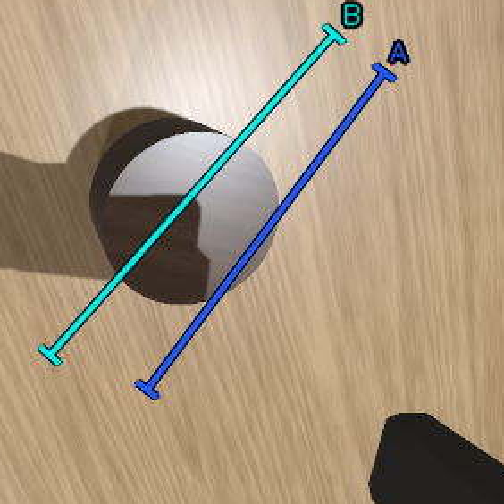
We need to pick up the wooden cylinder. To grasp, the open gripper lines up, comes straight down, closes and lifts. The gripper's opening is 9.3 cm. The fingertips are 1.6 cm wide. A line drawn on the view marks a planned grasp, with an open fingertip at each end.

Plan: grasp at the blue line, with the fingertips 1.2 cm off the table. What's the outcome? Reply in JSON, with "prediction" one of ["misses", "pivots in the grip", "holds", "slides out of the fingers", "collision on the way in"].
{"prediction": "slides out of the fingers"}
